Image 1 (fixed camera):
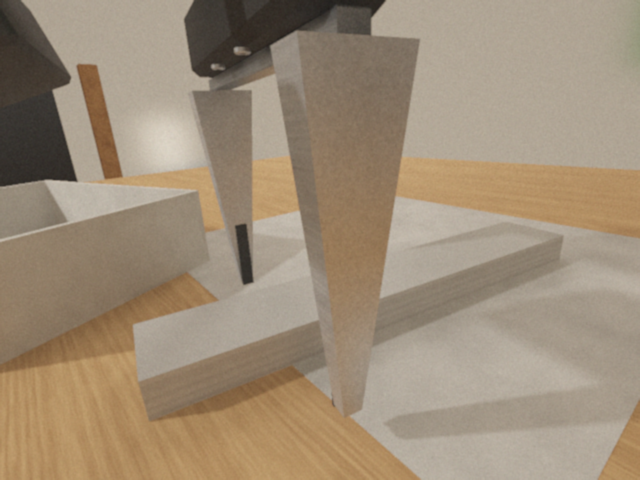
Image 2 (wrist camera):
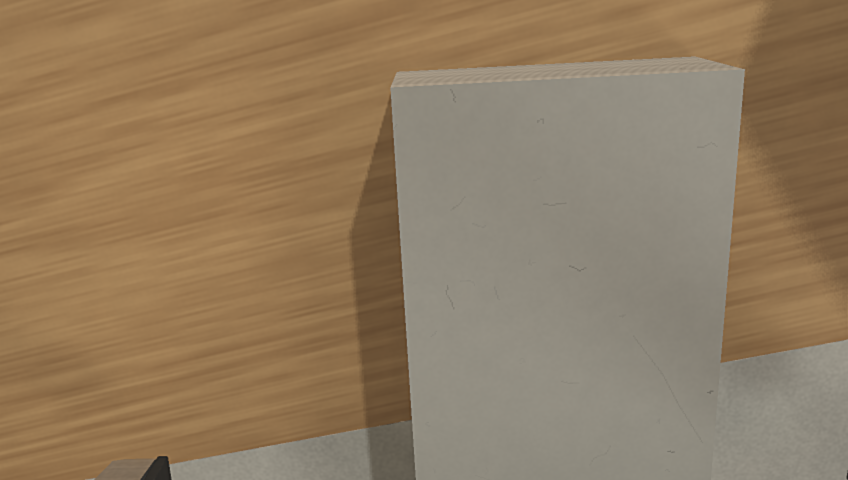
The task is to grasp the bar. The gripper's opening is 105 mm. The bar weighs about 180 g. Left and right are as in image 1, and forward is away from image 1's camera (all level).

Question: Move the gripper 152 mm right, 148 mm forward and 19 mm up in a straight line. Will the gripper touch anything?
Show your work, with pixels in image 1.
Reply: Path of the gripper's tip: [282, 326] to [479, 200]
Height above the table: 11 mm to 30 mm
Nothing is in the way.
Answer: No.
